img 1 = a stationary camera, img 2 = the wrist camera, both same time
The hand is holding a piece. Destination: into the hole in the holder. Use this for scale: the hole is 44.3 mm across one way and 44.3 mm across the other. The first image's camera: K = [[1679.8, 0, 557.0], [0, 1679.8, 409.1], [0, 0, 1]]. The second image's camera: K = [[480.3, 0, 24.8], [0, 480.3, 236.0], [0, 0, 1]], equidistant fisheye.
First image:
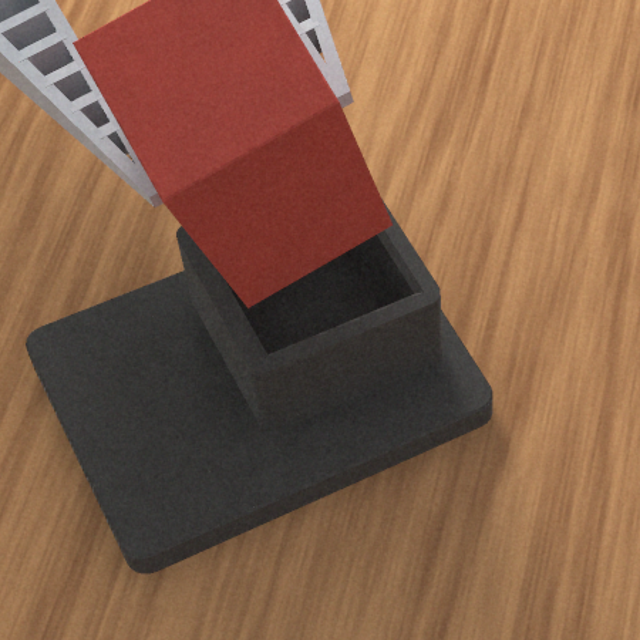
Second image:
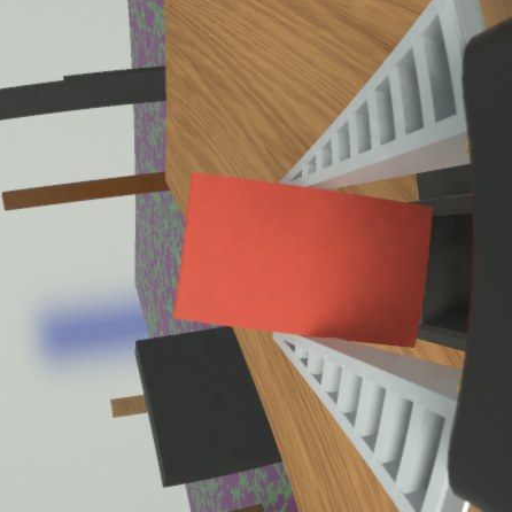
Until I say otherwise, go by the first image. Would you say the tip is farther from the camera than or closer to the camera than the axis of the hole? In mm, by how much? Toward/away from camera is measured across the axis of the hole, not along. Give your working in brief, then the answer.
The first image: tip at [281, 199], hole at [307, 262]
The second image: tip at [398, 274], hole at [453, 274]
Let g be the gap along the axis, d the offset away from the first image's camera, and s the offset to the right in the first image
s ≈ -4.4 mm
In the first image it looks 17.1 mm out along the axis: 0.62 g + 0.78 d + 0.01 s = 17.1
In the second image it looks 20.1 mm out along the axis: 0.69 g - 0.62 d + 0.37 s = 20.1
Solving: g = 29.9 mm, d = -1.8 mm
Answer: Closer, 1.8 mm
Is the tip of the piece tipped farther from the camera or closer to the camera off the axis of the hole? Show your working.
Tip at [281, 199]
50 mm back along its center line: [237, 126]
If it were straight, that would be at [261, 63]
The difference has a component of 49.6 px closer to the camera
At about 3.11 px/mm, that's 49.6 / 3.11 = 15.9 mm
Its back end leans asin(15.9 / 50) = 19° that way, so its tip points farther from the camera
Answer: Farther
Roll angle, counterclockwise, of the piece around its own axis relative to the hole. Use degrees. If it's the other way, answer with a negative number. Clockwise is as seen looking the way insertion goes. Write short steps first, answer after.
Across its tip, its midline runs from [211, 240] to [351, 160]
Matched to the hole, that would run from [210, 238] to [352, 161]
So it's rolled about 1° counterclockwise
Answer: 1
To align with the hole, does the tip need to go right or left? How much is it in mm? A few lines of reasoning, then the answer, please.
Tip at [281, 199], hole at [307, 262]
Gap along the axis ≈ 29.9 mm
Pushed straight in, it lands at [292, 269]
Its miss has a component of 16.1 px left
Scale that way ≈ 3.63 px/mm
Offset = 16.1 / 3.63 = 4.4 mm
Answer: Right, 4.4 mm
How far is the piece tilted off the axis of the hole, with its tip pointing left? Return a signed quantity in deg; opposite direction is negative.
-9
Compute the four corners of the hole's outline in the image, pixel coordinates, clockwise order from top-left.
[202, 236], [345, 180], [414, 289], [266, 350]
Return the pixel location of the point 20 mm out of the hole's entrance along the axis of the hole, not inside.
[301, 216]
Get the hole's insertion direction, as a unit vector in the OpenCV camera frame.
[-0.04, 0.54, 0.84]
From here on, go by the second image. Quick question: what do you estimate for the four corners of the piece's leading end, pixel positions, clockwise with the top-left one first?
[382, 217], [432, 208], [415, 346], [368, 326]
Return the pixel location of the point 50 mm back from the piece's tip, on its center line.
[269, 257]
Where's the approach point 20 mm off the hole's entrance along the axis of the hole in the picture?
[418, 283]
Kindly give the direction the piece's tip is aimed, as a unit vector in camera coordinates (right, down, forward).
[0.94, 0.12, -0.32]
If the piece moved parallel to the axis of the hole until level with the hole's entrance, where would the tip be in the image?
[452, 261]
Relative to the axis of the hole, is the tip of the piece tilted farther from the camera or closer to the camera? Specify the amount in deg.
Closer, 12°
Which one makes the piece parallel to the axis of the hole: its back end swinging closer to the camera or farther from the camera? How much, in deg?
Closer, 12°
